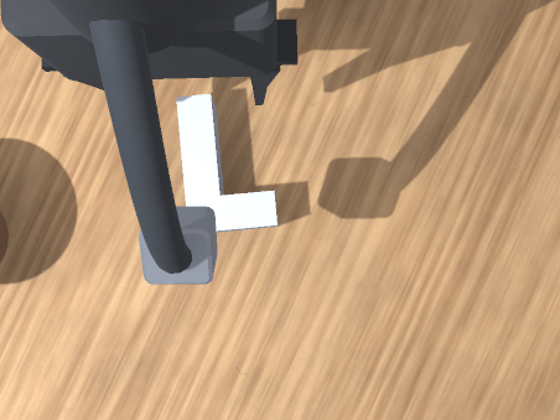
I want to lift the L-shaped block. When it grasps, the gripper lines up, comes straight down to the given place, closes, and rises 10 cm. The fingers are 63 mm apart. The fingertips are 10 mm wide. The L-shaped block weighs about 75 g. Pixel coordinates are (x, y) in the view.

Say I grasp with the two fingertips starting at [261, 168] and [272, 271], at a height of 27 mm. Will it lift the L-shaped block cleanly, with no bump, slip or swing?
Yes.
